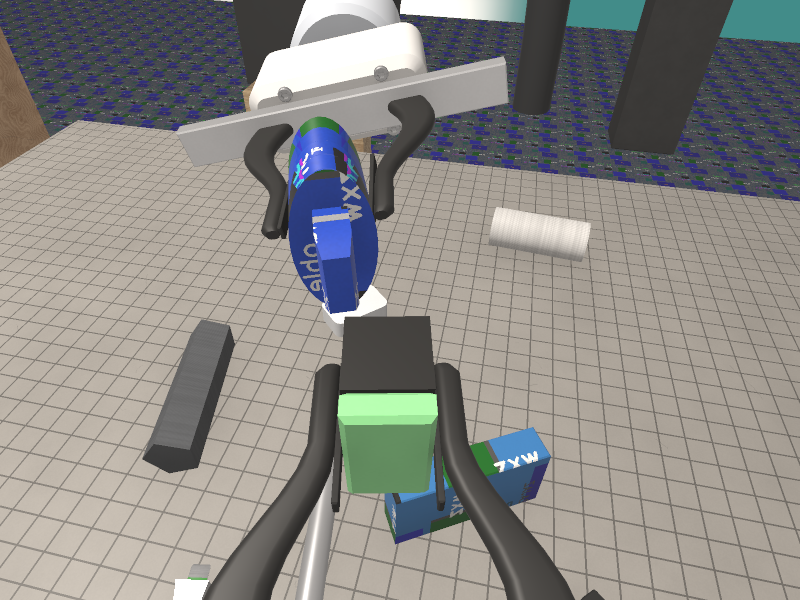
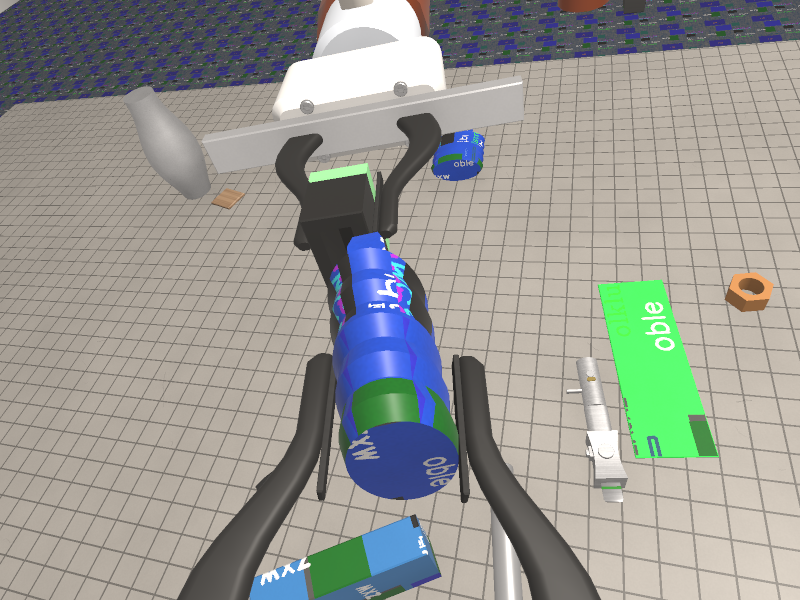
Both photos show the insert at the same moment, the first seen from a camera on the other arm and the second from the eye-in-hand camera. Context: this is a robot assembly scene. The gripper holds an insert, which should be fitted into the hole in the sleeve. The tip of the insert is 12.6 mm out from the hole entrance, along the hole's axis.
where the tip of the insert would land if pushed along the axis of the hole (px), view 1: (336, 330)

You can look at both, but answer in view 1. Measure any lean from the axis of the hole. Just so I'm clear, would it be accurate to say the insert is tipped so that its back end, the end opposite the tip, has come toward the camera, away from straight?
No

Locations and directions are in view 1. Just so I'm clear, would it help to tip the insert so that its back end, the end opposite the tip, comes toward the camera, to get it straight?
Yes

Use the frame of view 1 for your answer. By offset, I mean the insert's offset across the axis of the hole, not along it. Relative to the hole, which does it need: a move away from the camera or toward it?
away

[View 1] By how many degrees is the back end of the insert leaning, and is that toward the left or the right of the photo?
7.6°, toward the left.

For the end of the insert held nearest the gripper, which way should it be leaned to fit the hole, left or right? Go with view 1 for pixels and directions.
right
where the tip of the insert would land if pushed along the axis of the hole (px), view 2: (374, 224)
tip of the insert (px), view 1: (339, 286)

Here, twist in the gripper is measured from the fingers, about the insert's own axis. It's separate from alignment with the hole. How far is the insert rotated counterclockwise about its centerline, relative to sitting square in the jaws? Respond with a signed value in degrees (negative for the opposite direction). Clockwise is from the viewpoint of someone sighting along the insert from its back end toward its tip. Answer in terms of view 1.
9.9
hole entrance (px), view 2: (345, 259)
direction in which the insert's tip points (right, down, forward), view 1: [0.16, 0.63, -0.76]
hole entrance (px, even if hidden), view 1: (387, 360)
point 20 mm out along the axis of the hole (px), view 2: (338, 312)
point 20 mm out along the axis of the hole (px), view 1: (387, 294)
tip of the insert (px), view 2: (371, 256)
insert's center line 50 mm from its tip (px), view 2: (402, 452)
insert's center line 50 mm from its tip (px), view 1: (326, 182)

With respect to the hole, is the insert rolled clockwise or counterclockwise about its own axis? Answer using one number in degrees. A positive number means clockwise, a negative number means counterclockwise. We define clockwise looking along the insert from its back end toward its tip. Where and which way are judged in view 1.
2.1
